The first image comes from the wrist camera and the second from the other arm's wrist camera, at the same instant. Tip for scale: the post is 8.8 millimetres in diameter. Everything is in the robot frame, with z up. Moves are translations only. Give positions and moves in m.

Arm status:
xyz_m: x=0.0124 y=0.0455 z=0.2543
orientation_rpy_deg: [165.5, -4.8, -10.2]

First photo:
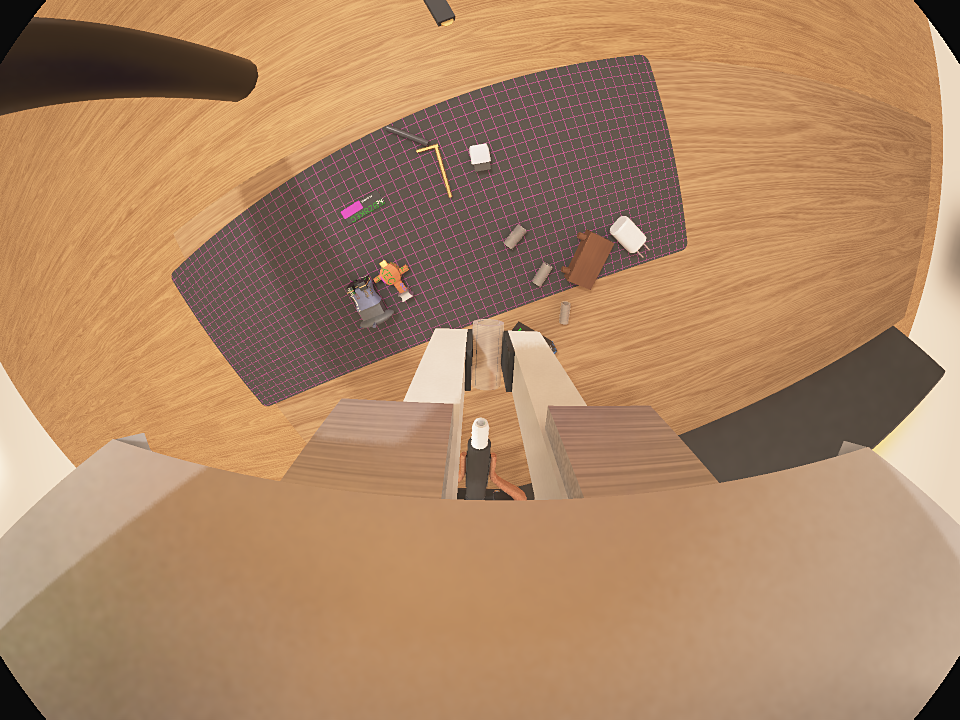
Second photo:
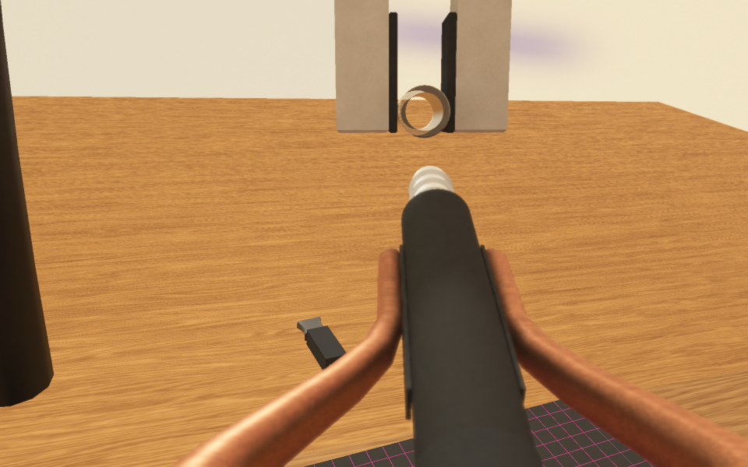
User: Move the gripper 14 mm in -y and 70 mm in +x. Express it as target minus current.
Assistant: x=0.0700 y=-0.0140 z=0.0000
